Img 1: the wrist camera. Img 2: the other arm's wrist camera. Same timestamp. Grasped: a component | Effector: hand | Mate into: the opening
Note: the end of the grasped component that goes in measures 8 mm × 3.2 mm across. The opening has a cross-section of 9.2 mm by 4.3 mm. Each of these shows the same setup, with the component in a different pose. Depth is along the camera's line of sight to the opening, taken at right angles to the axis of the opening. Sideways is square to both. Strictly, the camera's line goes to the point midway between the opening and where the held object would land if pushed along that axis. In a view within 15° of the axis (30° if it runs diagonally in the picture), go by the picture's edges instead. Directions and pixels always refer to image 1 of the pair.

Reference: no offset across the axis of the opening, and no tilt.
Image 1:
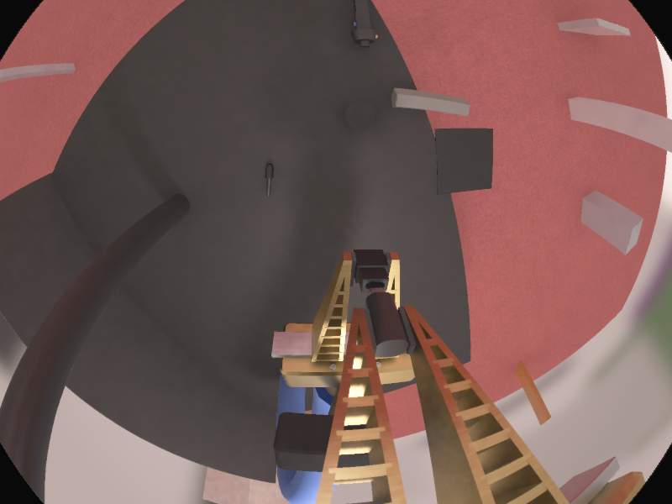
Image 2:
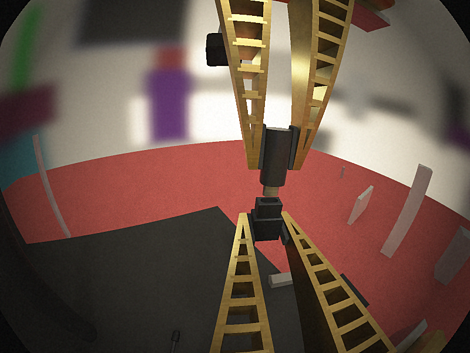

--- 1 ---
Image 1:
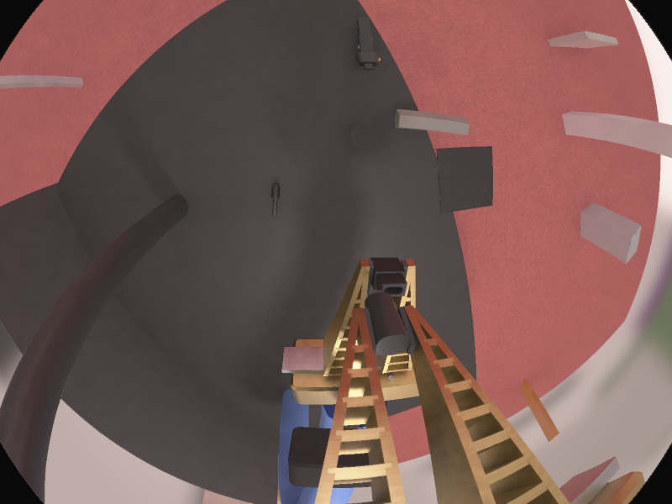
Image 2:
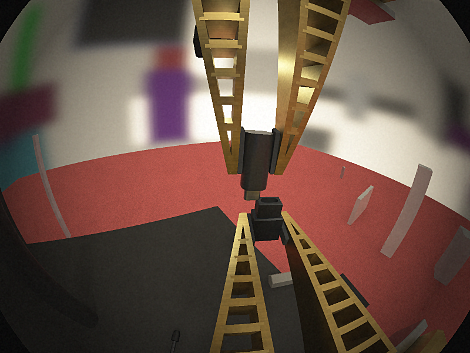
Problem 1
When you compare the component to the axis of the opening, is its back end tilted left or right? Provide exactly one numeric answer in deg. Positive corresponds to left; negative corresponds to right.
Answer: -1

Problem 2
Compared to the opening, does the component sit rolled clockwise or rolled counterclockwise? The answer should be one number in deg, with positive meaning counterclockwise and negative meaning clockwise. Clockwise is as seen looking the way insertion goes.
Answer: 5

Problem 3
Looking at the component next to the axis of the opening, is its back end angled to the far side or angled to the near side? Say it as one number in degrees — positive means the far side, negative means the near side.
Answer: 0

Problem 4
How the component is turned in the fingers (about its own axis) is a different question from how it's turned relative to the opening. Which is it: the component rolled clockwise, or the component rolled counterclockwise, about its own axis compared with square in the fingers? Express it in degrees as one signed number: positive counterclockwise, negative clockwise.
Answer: 5
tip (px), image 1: (375, 293)
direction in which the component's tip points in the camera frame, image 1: [-0.07, -0.44, 0.90]

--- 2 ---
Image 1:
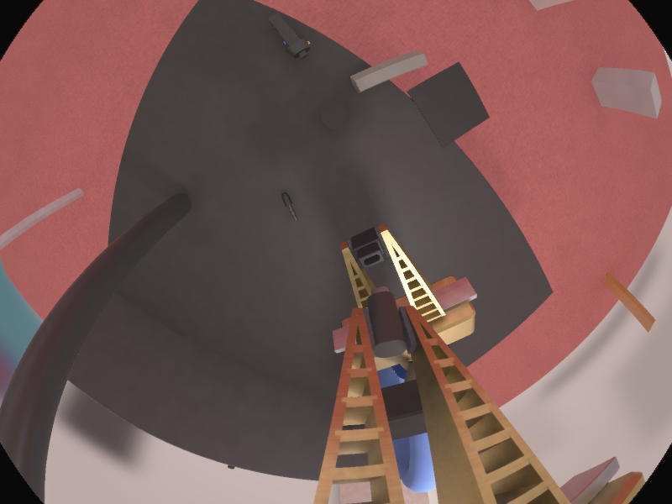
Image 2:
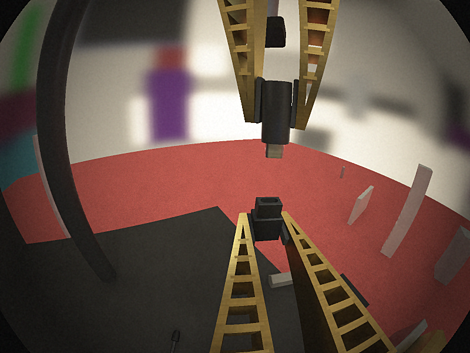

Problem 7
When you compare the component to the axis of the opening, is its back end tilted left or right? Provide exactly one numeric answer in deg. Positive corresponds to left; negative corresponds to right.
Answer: 3

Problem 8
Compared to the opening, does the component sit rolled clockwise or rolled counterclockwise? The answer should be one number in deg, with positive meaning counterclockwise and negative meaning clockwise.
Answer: -11

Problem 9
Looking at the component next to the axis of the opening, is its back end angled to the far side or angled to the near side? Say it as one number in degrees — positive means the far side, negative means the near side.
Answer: 1

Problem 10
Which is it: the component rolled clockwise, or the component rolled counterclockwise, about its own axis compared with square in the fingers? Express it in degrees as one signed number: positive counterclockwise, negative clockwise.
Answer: 16
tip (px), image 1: (378, 290)
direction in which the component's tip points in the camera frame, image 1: [0.00, -0.54, 0.84]

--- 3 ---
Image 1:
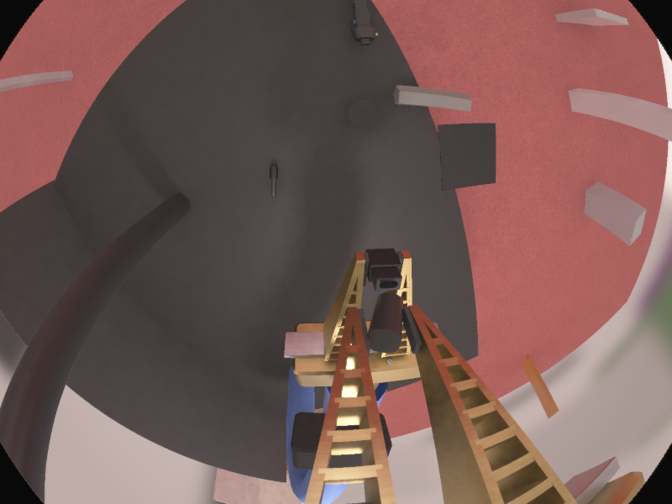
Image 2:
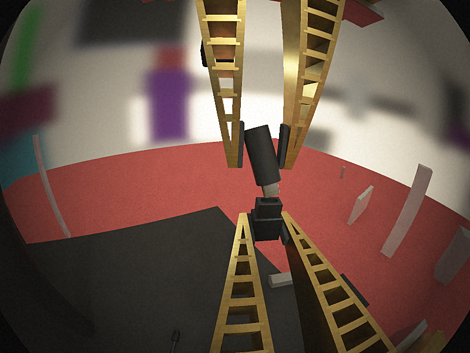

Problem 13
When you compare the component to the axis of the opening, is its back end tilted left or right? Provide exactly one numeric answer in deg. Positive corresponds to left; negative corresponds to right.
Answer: 12

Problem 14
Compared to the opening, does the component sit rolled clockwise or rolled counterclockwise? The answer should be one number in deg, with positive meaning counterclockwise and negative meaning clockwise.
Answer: -2

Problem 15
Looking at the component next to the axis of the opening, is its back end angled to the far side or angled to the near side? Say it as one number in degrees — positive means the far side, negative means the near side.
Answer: -18

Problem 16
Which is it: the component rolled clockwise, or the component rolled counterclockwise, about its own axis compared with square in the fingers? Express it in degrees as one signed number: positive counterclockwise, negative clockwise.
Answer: -2
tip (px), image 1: (390, 295)
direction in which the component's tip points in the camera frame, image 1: [0.26, -0.34, 0.90]

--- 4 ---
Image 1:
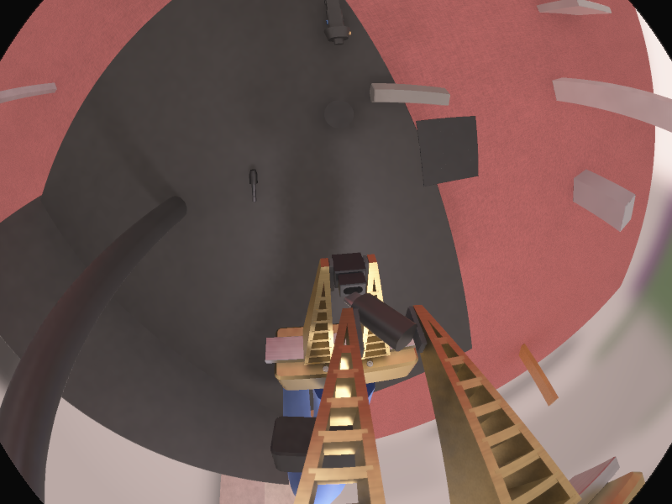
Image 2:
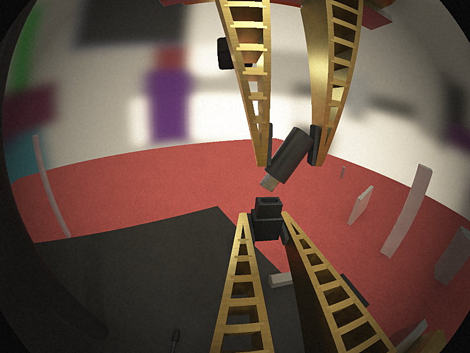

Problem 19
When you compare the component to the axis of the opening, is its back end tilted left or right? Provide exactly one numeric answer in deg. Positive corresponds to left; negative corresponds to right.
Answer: -32

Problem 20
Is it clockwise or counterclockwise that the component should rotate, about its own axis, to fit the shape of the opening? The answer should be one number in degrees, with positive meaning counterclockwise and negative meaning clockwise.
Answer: 2

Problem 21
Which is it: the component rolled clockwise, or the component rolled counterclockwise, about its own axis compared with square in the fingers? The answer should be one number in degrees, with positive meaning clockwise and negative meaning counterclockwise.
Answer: -4
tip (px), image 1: (350, 296)
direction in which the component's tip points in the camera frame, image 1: [-0.61, -0.36, 0.71]

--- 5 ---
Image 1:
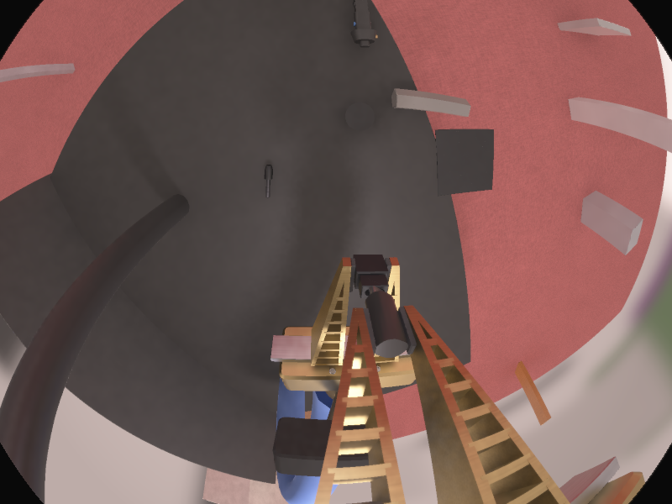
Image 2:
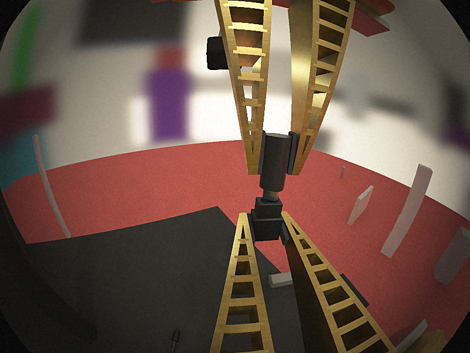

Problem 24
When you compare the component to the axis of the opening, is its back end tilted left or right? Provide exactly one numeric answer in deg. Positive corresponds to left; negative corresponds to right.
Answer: 0

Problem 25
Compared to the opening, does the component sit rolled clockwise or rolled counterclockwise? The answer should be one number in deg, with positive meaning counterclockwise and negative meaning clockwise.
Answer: -32

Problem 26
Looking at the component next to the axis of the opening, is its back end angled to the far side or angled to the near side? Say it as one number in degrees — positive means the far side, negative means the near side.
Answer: 0

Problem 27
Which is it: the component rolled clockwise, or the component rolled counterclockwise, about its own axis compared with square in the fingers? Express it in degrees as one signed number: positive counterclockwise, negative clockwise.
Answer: -32
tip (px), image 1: (376, 290)
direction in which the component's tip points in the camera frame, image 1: [-0.05, -0.53, 0.85]
